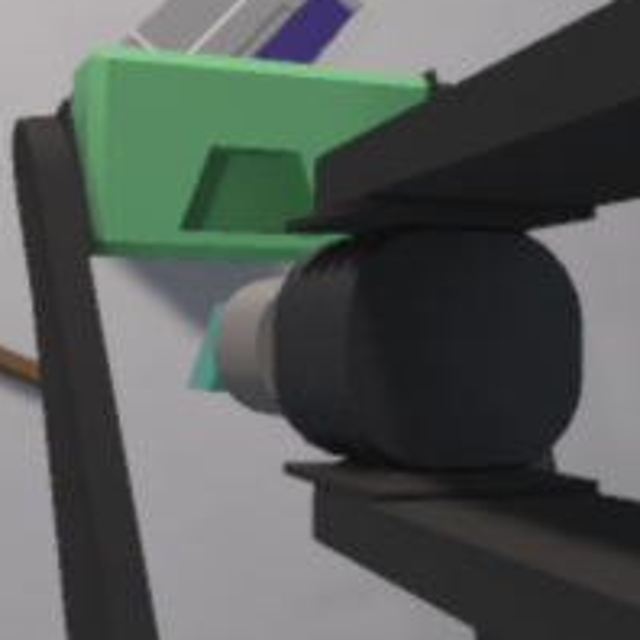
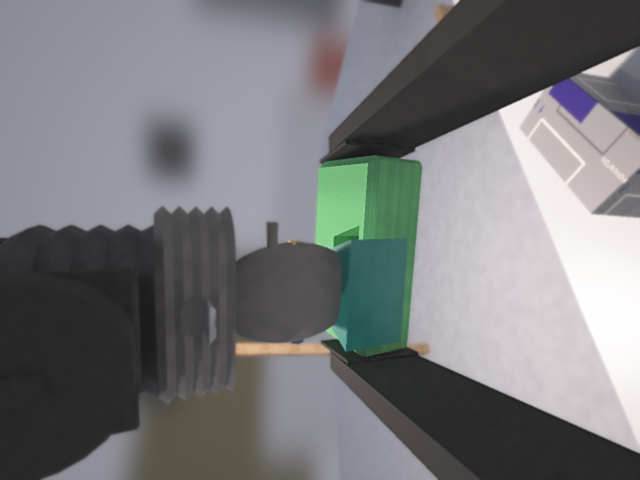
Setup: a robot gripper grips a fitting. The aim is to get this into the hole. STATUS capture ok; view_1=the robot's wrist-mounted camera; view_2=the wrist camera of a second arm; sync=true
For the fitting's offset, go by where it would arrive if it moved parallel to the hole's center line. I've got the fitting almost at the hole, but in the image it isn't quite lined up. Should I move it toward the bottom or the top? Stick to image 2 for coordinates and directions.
top

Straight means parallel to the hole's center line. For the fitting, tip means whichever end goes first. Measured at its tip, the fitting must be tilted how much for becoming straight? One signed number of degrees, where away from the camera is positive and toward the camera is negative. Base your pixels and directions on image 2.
+4°

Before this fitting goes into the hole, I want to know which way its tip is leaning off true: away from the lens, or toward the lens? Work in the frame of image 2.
Toward the lens

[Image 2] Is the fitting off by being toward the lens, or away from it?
Toward the lens, 21.5 mm.
